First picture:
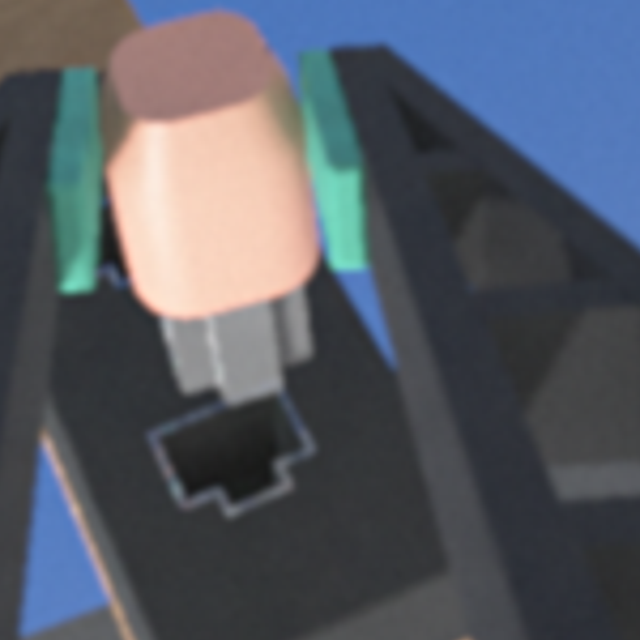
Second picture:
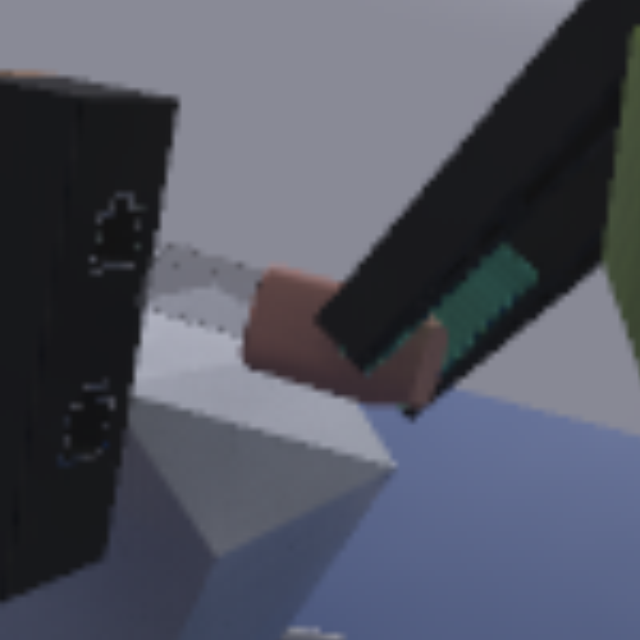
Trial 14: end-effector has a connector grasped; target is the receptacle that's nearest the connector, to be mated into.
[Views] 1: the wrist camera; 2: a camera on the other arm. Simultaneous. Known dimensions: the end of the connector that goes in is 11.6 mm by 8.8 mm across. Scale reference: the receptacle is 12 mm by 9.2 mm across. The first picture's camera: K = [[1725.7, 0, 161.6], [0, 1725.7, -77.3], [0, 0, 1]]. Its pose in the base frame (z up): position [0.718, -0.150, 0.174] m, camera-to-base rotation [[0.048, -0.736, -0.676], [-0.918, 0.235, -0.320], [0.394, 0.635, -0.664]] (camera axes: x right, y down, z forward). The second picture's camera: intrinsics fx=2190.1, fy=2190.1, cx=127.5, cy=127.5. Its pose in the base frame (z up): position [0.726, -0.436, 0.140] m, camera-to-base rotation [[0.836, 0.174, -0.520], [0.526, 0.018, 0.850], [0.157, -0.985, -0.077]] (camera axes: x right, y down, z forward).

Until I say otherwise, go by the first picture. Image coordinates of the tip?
[238, 346]
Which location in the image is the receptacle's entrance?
[231, 442]
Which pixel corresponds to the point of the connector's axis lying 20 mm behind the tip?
[214, 206]
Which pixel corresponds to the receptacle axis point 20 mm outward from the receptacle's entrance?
[221, 323]
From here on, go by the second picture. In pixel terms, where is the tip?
[157, 284]
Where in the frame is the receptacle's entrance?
[117, 239]
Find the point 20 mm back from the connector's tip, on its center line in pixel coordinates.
[303, 328]
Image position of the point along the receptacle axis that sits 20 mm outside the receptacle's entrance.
[258, 270]
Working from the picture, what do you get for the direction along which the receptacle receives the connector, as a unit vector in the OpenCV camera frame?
[-0.90, -0.18, 0.41]
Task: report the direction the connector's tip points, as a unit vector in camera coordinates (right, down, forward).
[-0.90, -0.24, 0.37]
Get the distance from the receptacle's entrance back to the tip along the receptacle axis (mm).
7.9
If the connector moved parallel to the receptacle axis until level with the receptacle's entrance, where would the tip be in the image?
[102, 272]
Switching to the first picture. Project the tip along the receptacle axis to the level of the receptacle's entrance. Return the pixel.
[241, 391]
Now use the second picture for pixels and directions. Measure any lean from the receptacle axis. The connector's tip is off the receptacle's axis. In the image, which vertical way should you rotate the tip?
Down
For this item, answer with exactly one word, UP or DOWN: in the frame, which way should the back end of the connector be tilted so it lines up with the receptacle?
UP
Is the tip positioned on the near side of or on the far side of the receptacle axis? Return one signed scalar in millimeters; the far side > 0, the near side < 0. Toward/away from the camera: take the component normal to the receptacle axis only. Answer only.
-2.3
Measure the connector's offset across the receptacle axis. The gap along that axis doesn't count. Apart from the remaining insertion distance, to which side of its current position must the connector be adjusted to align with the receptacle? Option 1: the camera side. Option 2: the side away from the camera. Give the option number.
2
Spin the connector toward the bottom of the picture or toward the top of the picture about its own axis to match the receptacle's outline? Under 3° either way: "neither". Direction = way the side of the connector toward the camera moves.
Down
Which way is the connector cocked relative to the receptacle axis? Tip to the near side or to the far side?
Near side
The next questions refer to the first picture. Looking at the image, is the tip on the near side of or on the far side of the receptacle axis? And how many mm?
5.0 mm to the far side
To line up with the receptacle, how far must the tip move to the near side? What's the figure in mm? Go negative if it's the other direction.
5.0
